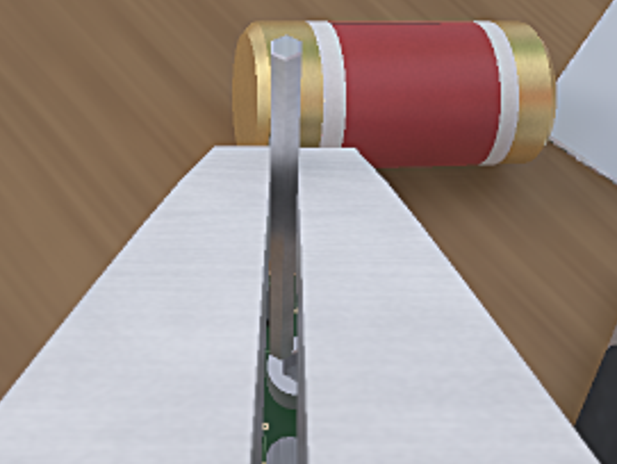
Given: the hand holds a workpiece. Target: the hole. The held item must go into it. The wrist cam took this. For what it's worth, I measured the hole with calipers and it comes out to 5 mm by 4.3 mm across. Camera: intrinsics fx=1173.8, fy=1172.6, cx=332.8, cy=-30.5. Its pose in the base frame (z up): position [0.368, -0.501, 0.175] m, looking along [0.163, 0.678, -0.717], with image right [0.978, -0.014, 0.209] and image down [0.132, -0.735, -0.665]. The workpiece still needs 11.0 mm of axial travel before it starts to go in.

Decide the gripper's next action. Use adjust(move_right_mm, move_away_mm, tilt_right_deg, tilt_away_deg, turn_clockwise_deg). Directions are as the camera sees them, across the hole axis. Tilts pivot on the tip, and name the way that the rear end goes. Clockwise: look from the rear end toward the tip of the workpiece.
adjust(2.6, 2.4, 0, -5, 0)
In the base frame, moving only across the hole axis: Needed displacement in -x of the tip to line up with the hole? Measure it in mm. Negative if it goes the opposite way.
-2.6
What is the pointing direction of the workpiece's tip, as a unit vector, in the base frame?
[0.17, -0.08, -0.98]
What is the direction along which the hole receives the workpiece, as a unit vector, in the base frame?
[0.17, 0.00, -0.99]
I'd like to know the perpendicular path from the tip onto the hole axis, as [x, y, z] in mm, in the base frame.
[2.6, 2.4, 0.5]
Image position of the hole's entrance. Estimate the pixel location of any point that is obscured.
[297, 365]
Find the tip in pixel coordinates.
[281, 349]
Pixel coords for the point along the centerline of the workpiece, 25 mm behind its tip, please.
[282, 257]
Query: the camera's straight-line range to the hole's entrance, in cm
20.2 cm
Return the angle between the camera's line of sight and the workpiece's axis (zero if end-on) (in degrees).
29.5
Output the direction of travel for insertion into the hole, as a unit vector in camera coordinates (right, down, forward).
[-0.04, 0.68, 0.73]
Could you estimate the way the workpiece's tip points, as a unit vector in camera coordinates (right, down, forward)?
[-0.04, 0.74, 0.68]
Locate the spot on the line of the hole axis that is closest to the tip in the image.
[298, 335]
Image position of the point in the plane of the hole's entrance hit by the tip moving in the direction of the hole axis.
[280, 379]
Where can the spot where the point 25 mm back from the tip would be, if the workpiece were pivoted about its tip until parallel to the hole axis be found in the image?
[282, 270]
